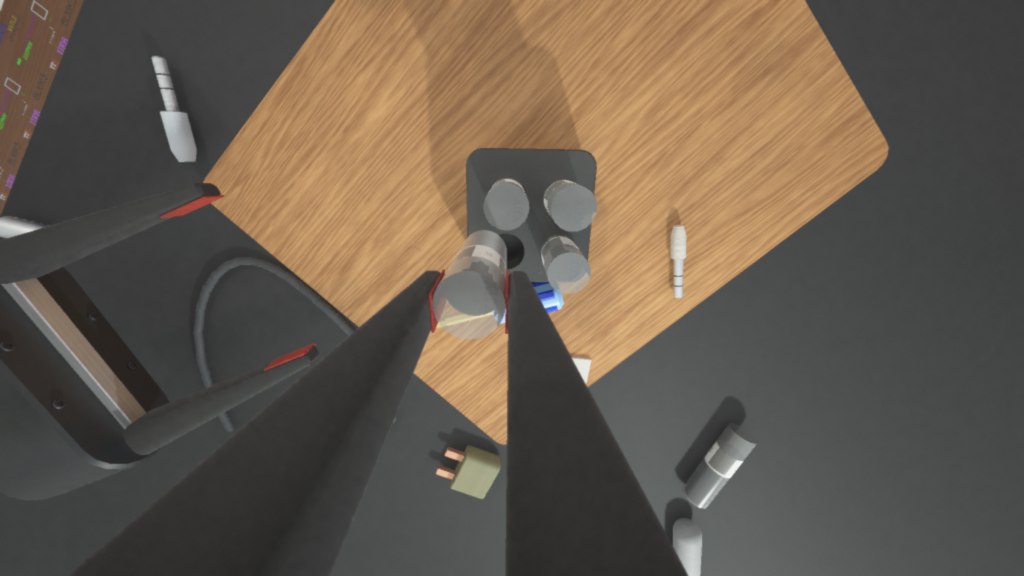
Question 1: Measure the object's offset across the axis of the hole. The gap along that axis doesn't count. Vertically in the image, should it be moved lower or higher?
Lower

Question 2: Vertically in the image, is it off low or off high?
High

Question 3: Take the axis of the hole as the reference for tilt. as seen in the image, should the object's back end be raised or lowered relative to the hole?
it should be lowered.

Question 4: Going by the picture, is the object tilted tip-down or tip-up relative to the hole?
tip-down

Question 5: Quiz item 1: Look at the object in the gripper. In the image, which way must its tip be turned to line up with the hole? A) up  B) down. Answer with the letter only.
A

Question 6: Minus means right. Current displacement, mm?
10 mm

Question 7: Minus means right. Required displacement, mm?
-10 mm

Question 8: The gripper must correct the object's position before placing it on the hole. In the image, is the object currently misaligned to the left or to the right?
To the left
